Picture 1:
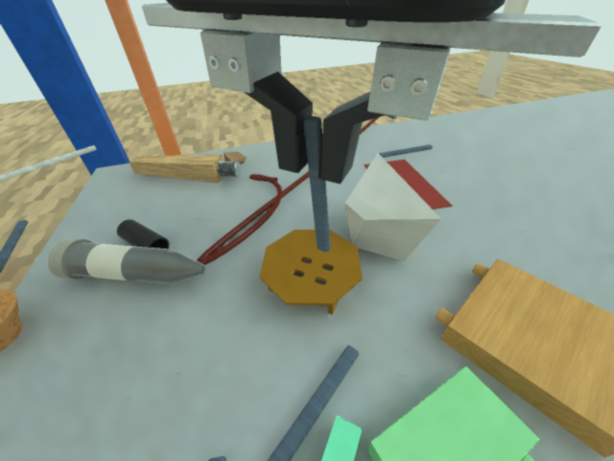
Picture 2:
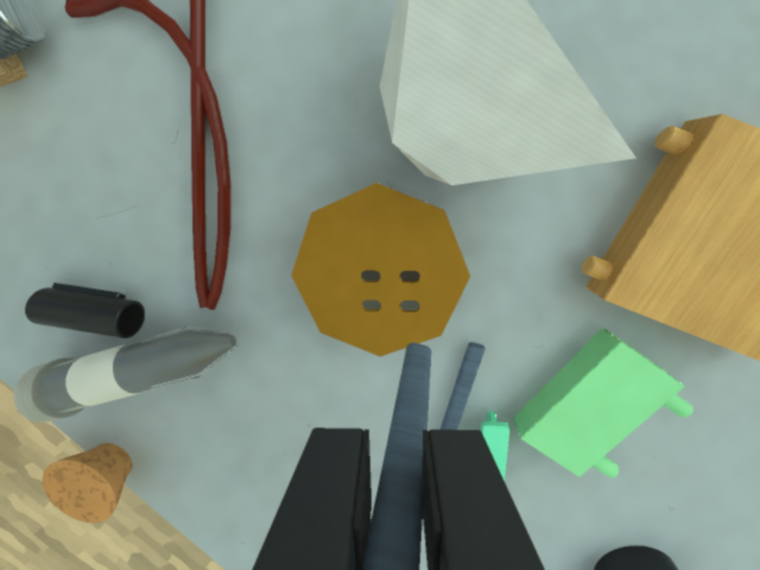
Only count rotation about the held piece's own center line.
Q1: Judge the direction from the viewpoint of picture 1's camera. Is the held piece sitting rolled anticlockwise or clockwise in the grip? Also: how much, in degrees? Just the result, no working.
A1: 12° clockwise

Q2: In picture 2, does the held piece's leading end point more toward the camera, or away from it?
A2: Away
